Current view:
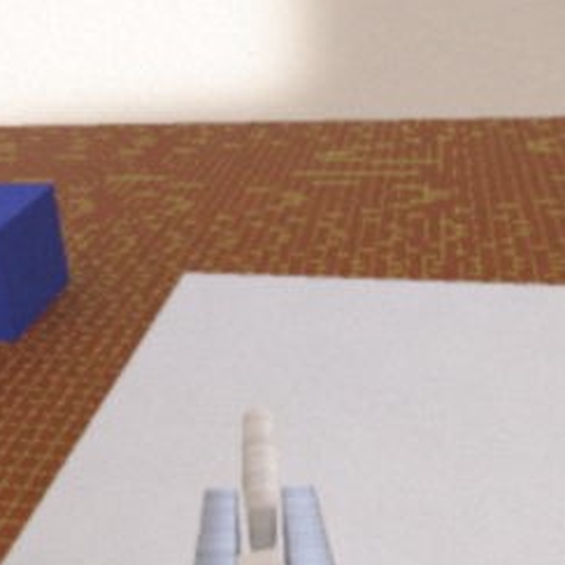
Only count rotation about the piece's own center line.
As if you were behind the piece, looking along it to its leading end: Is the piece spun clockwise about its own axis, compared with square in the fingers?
No
